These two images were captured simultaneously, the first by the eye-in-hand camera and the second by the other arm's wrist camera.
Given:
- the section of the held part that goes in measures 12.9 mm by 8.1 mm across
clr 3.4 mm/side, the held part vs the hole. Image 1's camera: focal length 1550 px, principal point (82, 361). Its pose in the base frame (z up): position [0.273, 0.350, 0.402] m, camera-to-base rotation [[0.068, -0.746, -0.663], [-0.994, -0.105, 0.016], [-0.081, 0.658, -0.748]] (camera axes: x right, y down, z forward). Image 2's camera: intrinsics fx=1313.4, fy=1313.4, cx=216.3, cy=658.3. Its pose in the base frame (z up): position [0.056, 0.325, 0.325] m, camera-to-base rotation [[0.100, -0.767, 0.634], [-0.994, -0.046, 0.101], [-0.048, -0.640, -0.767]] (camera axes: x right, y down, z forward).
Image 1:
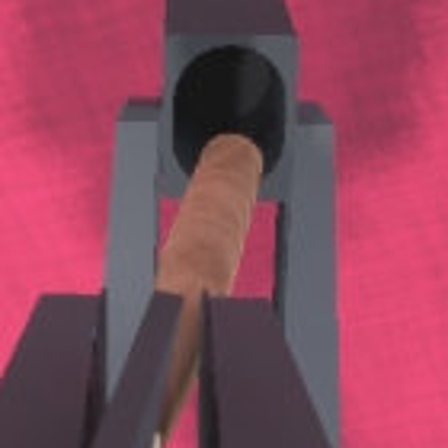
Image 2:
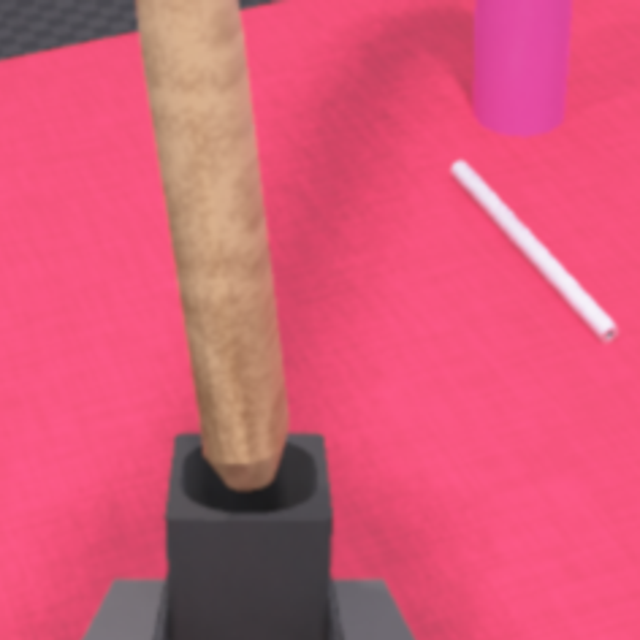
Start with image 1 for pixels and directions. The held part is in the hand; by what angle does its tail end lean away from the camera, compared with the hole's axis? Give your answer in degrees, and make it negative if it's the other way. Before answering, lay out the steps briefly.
Leading end at (230, 173)
50 mm back along its center line: (184, 312)
If it were straight, that would be at (248, 319)
The difference has a component of 14.2 px closer to the camera
At about 9.05 px/mm, that's 14.2 / 9.05 = 1.6 mm
Its tail end leans asin(1.6 / 50) = 2° that way, so its leading end points farther from the camera
Answer: -2
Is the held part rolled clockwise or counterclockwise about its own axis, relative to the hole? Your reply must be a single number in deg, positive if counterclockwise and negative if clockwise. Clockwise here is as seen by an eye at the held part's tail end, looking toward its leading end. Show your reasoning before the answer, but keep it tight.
Across its leading end, its midline runs from (212, 169) to (248, 177)
Matched to the hole, that would run from (211, 172) to (248, 174)
So it's rolled about 9° clockwise
Answer: -9
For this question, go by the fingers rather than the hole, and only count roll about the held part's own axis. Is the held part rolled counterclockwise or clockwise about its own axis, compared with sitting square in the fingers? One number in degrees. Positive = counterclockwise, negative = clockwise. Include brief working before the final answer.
Across its leading end, its midline runs from (212, 169) to (248, 177)
Square in the fingers, that would run from (211, 172) to (248, 174)
So it's rolled about 9° clockwise
Answer: -9
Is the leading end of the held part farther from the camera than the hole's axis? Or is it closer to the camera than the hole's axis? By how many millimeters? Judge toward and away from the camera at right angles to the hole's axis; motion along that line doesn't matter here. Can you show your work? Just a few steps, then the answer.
Image 1: leading end at (230, 173), hole at (228, 119)
Image 2: leading end at (252, 473), hole at (249, 473)
Let g be the gap along the axis, d the offset away from image 1's camera, and s the offset to the right in image 1
s ≈ -0.7 mm
In image 1 it looks 7.0 mm out along the axis: 0.27 g + 0.96 d + 0.01 s = 7.0
In image 2 it looks 0.0 mm out along the axis: 0.91 g - 0.42 d + 0.07 s = 0.0
Solving: g = 3.0 mm, d = 6.4 mm
Answer: 6.4 mm farther
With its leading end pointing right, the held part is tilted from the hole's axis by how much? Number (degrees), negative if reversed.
7
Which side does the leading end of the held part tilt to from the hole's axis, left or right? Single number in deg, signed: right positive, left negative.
7
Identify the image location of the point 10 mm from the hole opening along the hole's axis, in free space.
(231, 141)
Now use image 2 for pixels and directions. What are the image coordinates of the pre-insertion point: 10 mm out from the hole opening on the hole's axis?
(249, 386)
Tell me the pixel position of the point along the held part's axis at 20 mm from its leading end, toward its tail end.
(226, 283)
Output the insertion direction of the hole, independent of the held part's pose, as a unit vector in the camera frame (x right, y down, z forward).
[0.01, 0.84, 0.55]
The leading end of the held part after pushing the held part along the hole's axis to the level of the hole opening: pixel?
(252, 499)
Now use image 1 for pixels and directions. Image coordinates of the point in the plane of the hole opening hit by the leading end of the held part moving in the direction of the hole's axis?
(229, 166)
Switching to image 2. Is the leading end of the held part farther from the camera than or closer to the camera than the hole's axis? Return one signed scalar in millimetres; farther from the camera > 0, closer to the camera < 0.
-6.4
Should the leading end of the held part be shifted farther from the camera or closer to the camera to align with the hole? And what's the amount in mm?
6.4 mm farther
